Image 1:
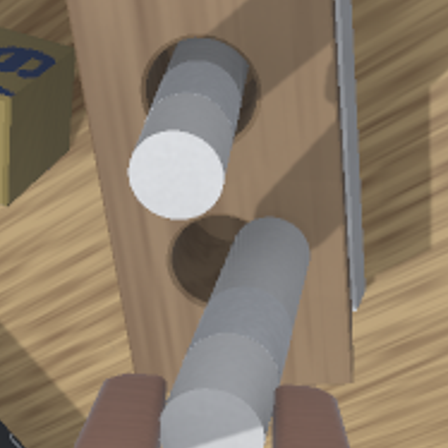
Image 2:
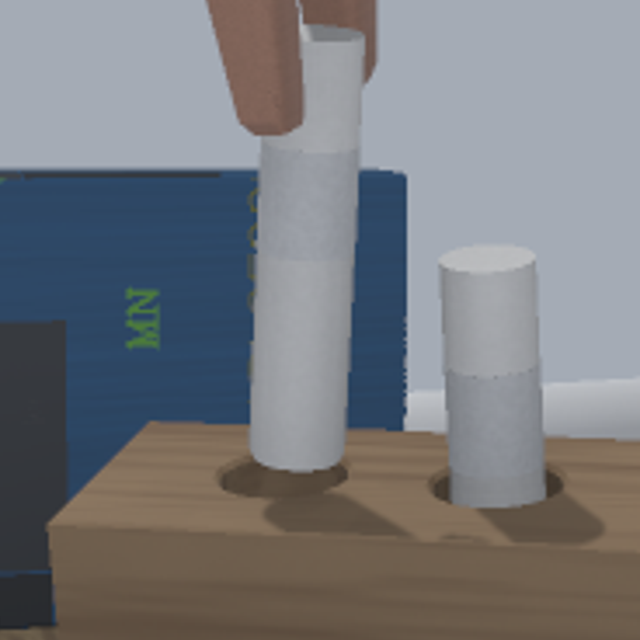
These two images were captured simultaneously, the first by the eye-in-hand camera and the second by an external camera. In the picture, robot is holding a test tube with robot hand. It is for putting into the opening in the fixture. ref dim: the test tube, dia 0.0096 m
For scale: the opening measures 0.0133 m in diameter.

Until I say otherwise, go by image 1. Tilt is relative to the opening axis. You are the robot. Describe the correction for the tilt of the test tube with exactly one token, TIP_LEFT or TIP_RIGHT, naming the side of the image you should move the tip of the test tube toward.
TIP_LEFT

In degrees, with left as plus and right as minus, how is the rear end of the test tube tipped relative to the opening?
+5°

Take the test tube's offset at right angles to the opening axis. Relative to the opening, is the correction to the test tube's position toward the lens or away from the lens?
Away from the lens

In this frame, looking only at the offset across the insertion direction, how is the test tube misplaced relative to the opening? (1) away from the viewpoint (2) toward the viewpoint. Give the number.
2

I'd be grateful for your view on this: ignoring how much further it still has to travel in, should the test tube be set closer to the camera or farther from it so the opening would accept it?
farther

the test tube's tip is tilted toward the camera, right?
no

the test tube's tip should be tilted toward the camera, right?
yes

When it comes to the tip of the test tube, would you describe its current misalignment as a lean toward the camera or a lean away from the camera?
Away

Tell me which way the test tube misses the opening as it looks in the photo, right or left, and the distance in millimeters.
Right, 6 millimeters

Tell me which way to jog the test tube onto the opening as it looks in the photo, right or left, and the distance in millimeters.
Left, 6 millimeters

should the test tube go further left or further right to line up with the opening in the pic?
further left
